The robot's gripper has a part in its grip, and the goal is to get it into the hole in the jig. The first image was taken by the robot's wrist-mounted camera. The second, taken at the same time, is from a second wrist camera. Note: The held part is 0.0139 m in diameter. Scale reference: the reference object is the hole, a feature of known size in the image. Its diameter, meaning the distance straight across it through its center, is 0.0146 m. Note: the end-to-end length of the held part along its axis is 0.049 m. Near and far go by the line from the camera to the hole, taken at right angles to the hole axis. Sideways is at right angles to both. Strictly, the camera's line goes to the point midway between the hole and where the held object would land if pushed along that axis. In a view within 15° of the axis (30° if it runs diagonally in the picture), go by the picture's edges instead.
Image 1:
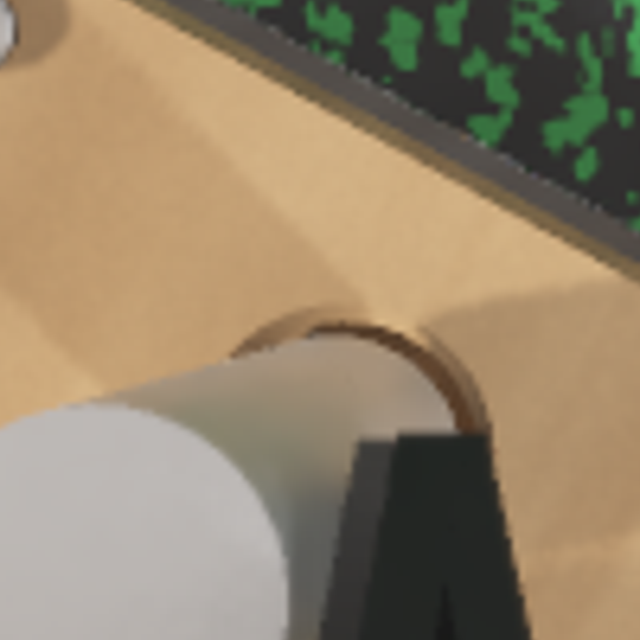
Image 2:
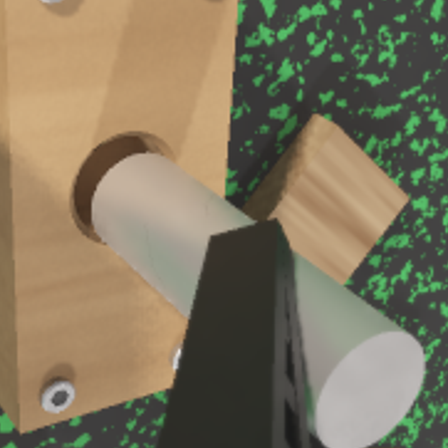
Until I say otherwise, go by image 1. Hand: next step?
It's lined up and straight, so push it straight in.
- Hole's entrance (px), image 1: [343, 454]
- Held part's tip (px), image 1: [333, 464]
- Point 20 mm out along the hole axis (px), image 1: [272, 494]
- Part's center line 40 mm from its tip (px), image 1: [154, 565]
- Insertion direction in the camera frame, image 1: [0.04, -0.05, 1.00]
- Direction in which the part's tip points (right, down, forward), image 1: [0.04, -0.05, 1.00]
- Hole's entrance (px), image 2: [126, 189]
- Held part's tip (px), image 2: [138, 201]
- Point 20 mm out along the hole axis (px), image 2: [202, 252]
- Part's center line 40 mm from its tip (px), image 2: [318, 349]
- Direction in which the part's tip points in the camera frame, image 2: [-0.54, -0.43, 0.72]
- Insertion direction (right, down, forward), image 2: [-0.54, -0.43, 0.72]
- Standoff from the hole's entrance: 3.8 mm
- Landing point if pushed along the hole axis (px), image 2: [125, 190]
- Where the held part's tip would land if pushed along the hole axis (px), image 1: [345, 457]
